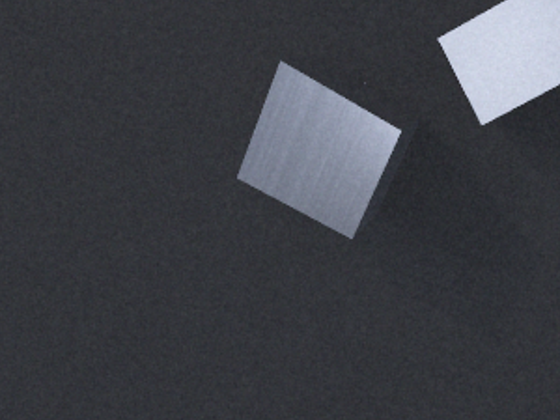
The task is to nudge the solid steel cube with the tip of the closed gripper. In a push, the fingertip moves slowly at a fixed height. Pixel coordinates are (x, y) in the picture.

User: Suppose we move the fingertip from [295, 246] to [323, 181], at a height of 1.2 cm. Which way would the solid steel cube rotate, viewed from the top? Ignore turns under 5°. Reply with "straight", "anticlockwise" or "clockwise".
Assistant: straight
